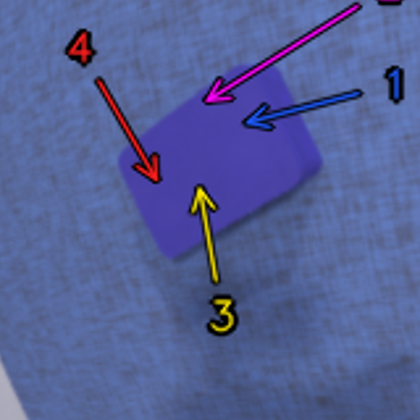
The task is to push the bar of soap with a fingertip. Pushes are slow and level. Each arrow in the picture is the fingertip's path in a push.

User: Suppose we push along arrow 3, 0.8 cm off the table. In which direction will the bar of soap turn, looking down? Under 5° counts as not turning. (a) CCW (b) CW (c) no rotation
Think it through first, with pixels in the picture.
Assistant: The push goes from (216, 280) to (199, 189).
In the picture, it goes mostly up.
The center of mass is at (214, 161). Projected to the push's height, it's at (218, 160).
The push's line passes left of the center of mass.
Pushing up, left of the center of mass, turns it clockwise.
Answer: b
